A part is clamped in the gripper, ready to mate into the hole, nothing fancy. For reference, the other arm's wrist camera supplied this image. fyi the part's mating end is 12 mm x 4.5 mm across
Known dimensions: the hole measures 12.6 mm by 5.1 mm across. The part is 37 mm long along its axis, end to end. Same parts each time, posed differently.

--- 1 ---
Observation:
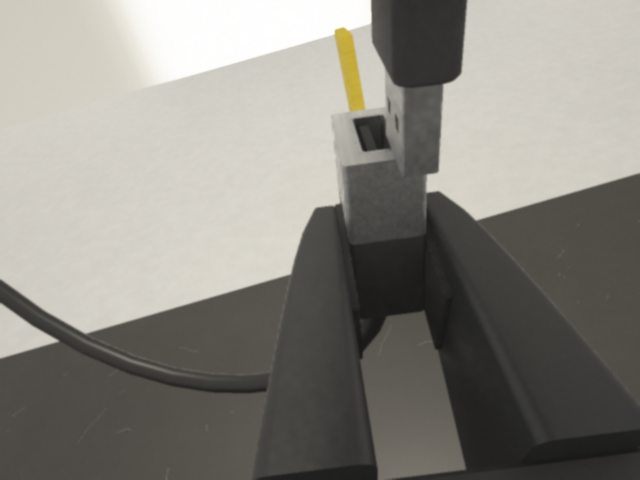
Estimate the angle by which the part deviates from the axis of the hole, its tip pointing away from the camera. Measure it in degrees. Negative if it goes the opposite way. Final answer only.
2
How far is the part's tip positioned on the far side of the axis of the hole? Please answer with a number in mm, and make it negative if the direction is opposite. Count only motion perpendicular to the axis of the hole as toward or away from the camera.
-8.4
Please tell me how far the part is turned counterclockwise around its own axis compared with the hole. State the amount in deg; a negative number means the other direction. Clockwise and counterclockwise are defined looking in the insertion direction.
-1
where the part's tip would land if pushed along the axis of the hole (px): (410, 156)

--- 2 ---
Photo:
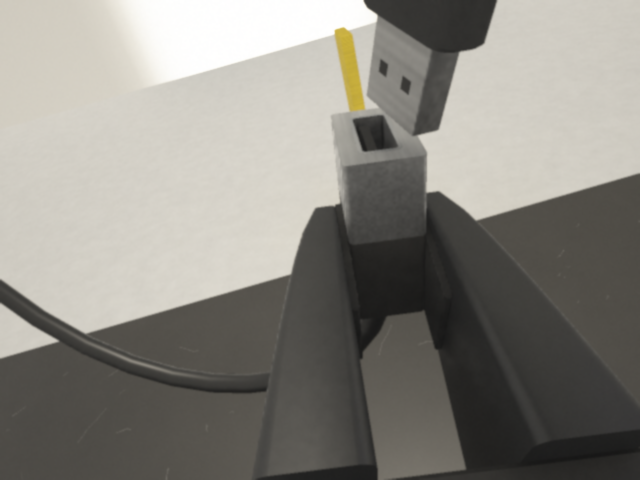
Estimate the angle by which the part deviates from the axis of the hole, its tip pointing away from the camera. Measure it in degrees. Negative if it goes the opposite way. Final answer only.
7
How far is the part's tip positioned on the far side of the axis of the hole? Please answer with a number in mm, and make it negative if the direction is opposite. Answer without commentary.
-1.5
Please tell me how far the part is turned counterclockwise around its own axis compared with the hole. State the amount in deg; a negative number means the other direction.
23
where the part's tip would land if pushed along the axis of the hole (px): (401, 134)

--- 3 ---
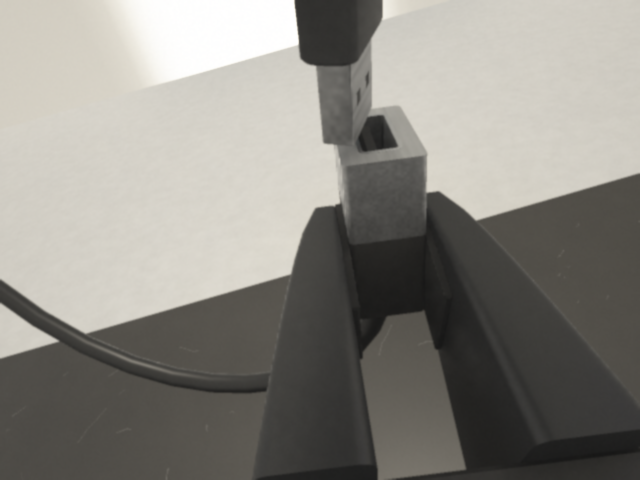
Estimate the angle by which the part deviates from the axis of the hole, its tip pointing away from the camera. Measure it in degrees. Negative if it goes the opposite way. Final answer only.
6
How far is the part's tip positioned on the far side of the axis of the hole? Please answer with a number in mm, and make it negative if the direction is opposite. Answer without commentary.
-0.6
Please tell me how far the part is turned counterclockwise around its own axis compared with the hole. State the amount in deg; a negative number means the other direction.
-21
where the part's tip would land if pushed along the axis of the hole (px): (349, 136)

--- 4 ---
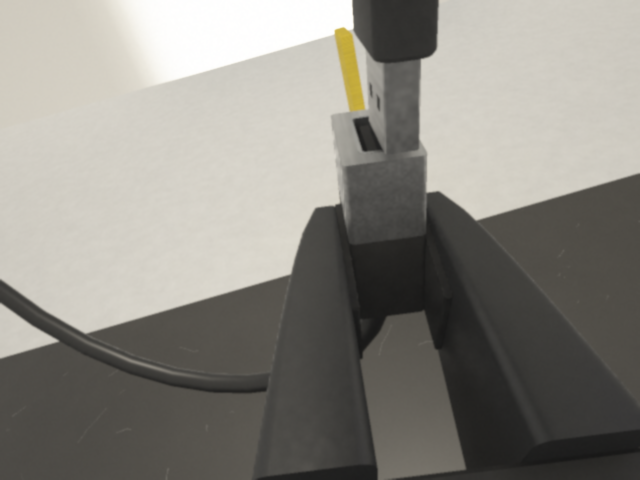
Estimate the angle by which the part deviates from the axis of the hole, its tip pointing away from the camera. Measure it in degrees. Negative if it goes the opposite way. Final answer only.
0
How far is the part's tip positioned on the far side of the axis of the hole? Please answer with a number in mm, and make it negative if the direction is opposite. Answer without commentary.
-4.4
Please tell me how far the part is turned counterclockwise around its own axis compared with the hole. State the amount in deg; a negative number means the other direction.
2
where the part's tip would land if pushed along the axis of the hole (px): (392, 143)

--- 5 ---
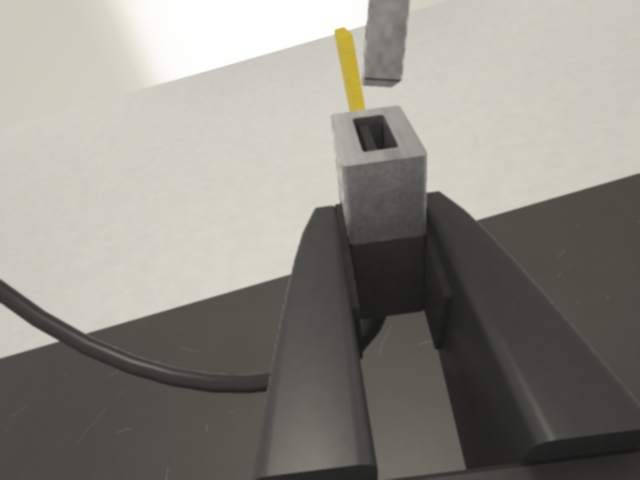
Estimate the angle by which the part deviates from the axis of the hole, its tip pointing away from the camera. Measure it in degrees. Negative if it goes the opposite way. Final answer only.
-22
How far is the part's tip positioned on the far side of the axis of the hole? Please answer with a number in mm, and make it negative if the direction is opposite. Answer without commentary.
-5.3
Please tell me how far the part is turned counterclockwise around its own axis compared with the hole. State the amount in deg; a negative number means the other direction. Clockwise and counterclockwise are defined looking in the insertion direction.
-7
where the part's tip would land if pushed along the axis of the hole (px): (382, 147)
